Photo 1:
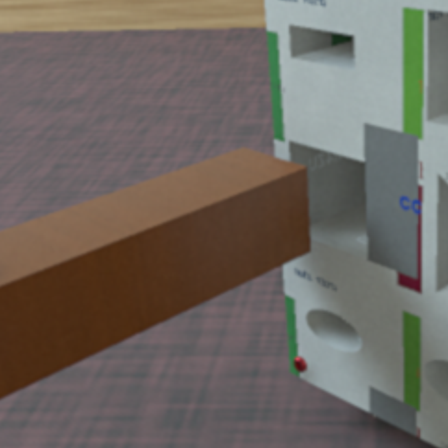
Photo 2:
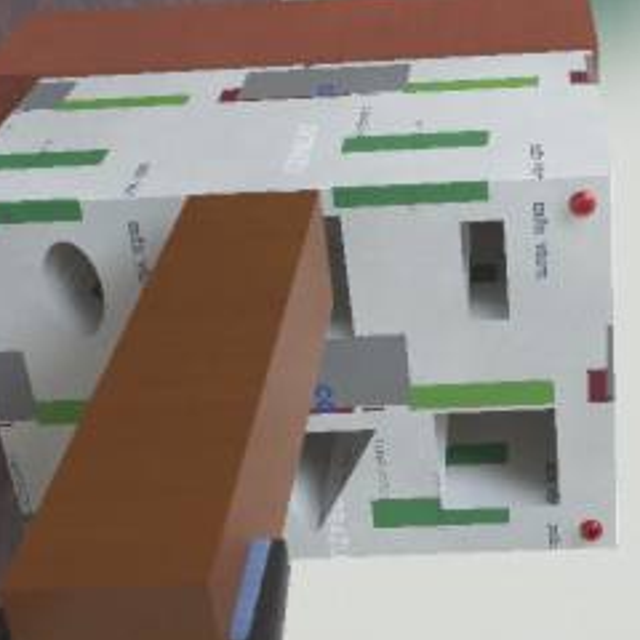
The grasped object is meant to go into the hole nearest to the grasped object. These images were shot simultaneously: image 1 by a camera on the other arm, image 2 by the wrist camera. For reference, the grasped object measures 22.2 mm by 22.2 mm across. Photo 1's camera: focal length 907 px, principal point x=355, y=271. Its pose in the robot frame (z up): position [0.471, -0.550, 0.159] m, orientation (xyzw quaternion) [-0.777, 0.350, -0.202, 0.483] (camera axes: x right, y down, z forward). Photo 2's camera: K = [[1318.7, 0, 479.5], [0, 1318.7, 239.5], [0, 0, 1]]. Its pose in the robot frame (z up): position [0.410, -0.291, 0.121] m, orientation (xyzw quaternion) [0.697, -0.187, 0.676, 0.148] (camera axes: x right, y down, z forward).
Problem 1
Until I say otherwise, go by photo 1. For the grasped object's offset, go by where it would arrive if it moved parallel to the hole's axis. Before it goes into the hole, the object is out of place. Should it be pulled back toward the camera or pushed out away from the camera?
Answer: Pulled back
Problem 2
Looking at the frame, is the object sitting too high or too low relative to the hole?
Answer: Too high
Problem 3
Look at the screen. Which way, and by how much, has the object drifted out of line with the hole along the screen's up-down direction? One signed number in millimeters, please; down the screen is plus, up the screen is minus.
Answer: -5 mm
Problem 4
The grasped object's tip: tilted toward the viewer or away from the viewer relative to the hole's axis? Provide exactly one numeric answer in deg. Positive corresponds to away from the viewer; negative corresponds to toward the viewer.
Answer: 0.0
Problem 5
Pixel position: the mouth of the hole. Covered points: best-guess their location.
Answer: x=327, y=199
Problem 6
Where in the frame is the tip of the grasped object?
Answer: x=277, y=199
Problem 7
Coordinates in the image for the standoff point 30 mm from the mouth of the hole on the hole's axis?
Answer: x=234, y=239
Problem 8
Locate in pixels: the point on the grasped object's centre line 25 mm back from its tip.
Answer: x=197, y=231
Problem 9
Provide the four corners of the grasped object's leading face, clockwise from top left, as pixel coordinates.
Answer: x=243, y=147, x=307, y=166, x=311, y=251, x=250, y=228
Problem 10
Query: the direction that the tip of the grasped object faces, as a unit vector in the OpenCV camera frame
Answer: [0.67, -0.35, 0.66]
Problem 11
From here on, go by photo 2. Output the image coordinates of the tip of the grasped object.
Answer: x=262, y=250
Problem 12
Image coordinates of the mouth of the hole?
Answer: x=277, y=281
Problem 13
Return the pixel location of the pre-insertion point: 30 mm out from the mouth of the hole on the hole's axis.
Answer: x=249, y=373
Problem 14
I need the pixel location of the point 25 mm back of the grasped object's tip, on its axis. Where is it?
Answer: x=236, y=326
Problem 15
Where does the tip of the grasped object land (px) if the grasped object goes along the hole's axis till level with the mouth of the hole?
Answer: x=269, y=230
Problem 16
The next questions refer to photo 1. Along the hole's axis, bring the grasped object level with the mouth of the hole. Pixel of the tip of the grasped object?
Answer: x=298, y=190
